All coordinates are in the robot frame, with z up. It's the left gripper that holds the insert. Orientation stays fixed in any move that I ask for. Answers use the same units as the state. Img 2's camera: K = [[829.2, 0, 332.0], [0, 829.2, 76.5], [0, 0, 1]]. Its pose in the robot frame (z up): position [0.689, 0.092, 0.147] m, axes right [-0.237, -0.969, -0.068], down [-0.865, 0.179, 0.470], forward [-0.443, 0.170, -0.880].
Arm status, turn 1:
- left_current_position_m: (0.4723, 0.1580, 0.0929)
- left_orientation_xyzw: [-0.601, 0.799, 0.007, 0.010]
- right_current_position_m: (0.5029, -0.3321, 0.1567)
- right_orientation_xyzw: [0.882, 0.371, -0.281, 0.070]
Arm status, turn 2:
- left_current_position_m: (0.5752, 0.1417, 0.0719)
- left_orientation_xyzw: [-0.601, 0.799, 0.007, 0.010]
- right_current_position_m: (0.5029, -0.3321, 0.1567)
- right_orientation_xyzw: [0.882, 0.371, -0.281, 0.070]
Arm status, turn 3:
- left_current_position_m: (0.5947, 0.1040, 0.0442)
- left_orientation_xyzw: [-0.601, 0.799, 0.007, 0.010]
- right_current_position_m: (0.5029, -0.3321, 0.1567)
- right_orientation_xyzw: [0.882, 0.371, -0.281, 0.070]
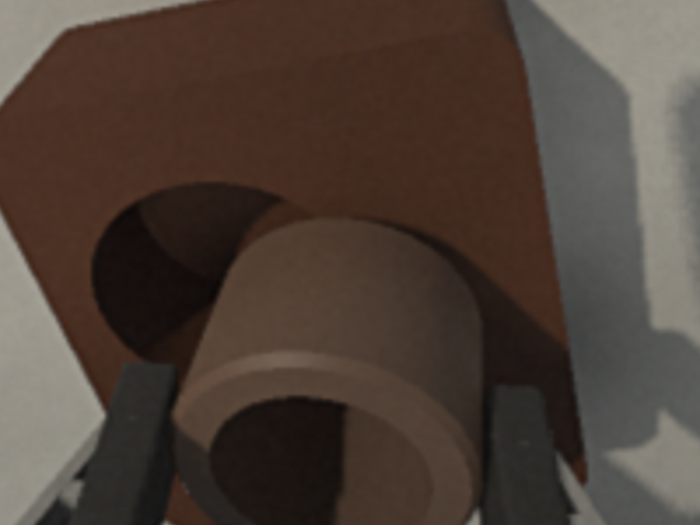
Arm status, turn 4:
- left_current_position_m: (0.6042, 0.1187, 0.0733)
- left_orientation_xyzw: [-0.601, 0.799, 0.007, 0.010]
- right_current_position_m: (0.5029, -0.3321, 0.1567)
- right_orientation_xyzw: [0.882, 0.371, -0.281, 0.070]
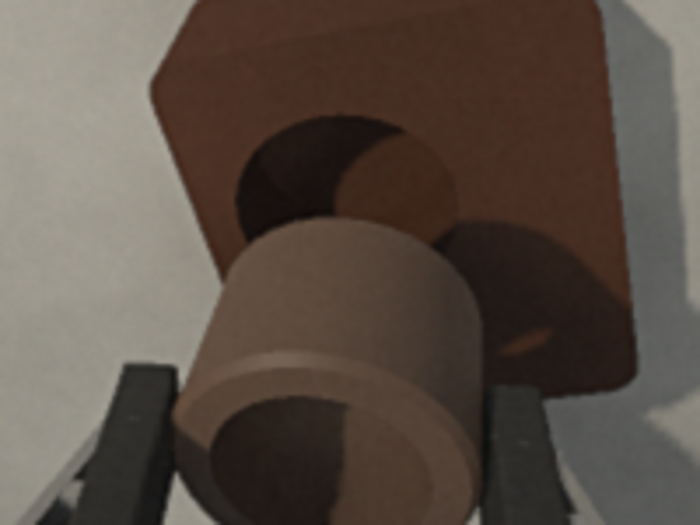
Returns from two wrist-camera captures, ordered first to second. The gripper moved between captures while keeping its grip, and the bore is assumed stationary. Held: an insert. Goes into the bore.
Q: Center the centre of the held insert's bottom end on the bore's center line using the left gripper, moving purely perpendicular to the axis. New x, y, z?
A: (0.6001, 0.1218, 0.0733)
